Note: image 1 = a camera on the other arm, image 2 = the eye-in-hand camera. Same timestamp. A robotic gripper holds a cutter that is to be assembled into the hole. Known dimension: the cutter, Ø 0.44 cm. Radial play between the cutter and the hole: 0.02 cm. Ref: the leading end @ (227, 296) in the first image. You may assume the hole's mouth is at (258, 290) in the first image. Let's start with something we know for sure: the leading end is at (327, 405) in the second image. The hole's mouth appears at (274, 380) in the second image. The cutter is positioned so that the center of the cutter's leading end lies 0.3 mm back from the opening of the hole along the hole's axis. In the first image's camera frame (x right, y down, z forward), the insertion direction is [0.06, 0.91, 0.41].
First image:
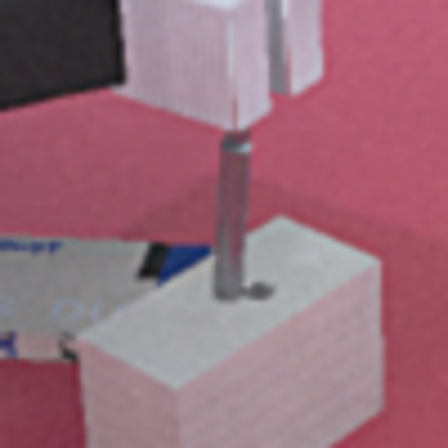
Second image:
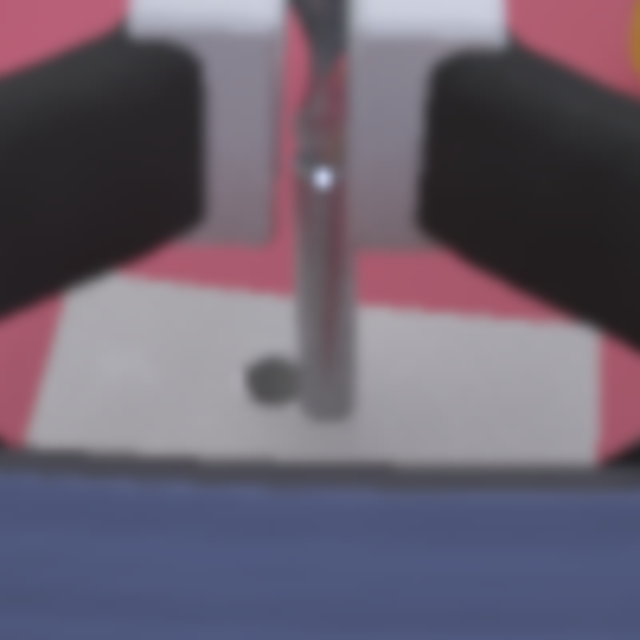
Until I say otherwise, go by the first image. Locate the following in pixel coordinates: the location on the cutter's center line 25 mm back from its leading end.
(236, 146)
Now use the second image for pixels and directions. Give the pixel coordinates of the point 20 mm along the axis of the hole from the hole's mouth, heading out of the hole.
(276, 213)
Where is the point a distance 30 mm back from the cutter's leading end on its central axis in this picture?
(323, 107)
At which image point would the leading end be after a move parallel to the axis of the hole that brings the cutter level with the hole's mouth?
(327, 408)
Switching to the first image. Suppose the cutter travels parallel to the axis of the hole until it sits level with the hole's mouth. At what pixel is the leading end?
(227, 298)
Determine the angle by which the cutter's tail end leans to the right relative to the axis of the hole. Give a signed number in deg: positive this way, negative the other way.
6
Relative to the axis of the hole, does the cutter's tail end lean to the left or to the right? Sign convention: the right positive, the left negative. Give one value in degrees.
6
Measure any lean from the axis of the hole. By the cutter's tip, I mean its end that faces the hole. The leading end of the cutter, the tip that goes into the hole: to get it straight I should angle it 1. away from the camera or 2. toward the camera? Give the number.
2
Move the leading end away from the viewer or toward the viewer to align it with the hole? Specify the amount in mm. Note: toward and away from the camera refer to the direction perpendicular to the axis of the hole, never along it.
Away, 1.6 mm
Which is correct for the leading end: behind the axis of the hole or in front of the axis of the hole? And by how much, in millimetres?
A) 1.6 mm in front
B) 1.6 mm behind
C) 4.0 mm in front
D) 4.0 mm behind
A
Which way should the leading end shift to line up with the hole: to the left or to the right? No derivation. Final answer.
Right
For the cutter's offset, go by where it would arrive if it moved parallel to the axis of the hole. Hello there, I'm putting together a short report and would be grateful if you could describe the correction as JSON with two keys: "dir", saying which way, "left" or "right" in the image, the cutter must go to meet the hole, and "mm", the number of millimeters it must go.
{"dir": "right", "mm": 4.5}
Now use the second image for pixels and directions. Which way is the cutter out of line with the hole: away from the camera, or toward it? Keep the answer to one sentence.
It is out of line toward the camera.
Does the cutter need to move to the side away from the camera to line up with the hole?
Yes
